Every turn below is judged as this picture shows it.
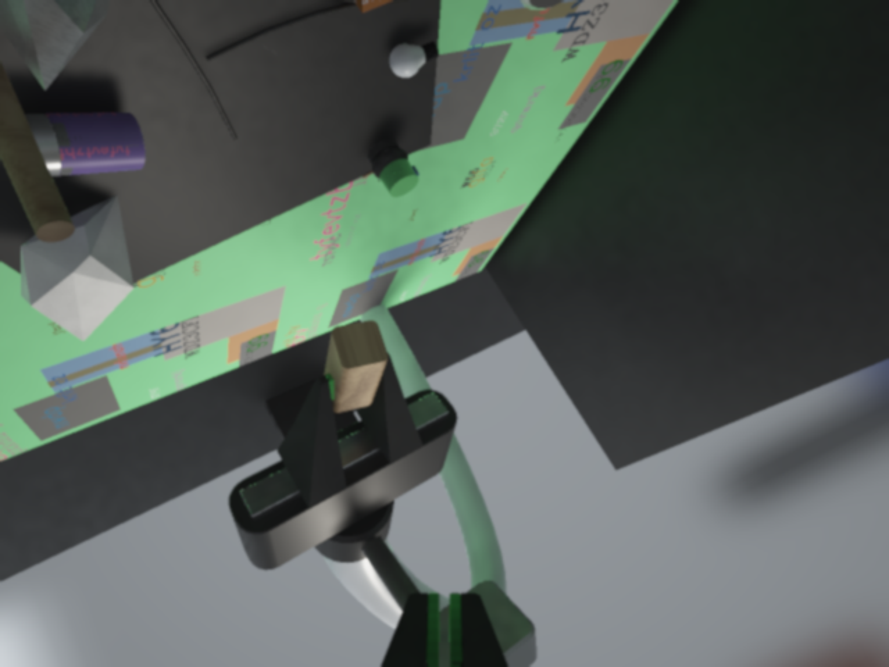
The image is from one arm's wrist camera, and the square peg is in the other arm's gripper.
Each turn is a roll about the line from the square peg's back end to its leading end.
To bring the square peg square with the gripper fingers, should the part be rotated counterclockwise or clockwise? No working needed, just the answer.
Counterclockwise
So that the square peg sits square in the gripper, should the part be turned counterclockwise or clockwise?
Counterclockwise
